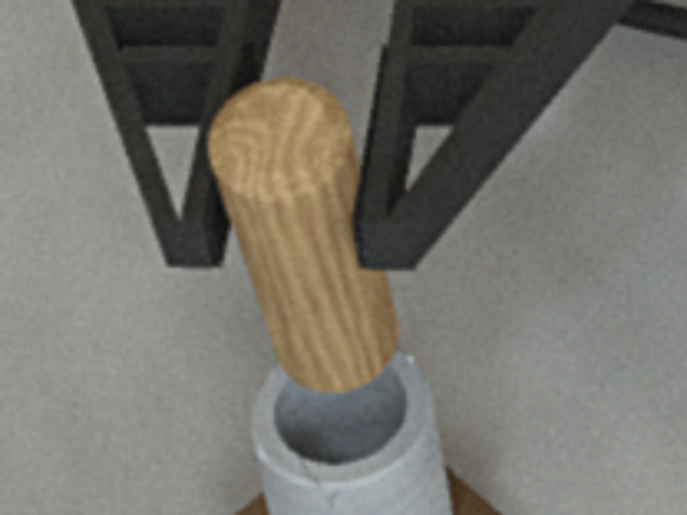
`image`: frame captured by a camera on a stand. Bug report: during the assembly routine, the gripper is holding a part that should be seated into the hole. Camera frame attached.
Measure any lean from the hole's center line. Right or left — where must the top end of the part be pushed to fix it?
It must be pushed to the right.
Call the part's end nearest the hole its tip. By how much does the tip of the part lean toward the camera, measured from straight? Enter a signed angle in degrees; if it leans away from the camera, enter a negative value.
-11°
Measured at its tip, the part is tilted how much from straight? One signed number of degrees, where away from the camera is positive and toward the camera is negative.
+11°
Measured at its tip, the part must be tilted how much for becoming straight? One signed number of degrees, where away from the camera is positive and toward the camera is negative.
-11°
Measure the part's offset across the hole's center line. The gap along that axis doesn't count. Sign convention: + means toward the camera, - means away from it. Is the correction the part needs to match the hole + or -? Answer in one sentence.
The correction is +.
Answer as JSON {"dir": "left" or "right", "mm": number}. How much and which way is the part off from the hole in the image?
{"dir": "right", "mm": 0.9}
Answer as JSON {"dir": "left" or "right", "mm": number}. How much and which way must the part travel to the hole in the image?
{"dir": "left", "mm": 0.9}
